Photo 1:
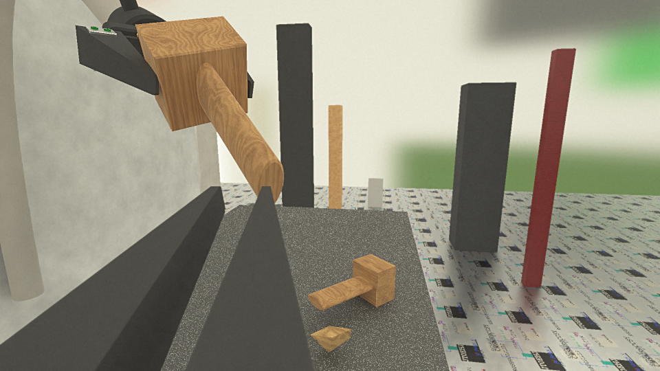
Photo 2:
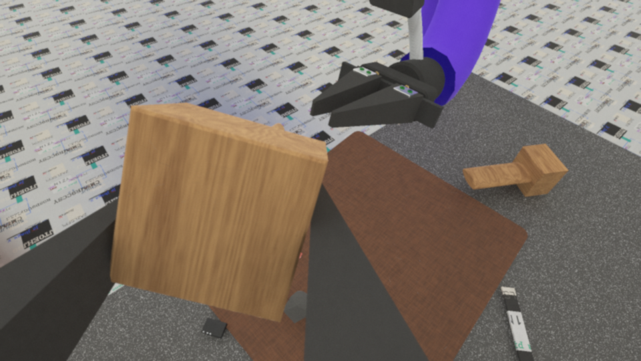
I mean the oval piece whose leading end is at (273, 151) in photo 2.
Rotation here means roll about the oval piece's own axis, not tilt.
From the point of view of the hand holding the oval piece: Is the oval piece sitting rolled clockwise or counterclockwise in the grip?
clockwise
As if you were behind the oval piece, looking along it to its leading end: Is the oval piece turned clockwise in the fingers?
yes
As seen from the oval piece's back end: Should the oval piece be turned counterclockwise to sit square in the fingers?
yes
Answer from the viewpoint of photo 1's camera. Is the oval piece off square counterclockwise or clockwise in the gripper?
counterclockwise
